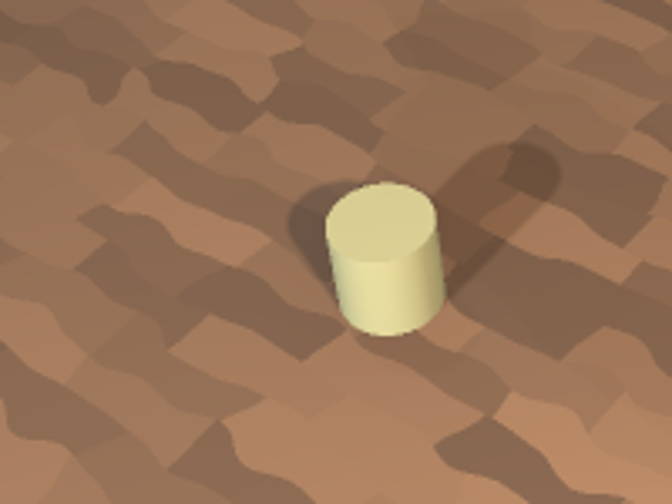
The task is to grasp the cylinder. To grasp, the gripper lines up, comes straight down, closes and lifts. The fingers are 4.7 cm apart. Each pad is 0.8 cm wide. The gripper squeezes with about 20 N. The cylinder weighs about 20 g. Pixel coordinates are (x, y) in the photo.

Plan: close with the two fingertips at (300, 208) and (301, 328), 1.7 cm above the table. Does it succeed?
No
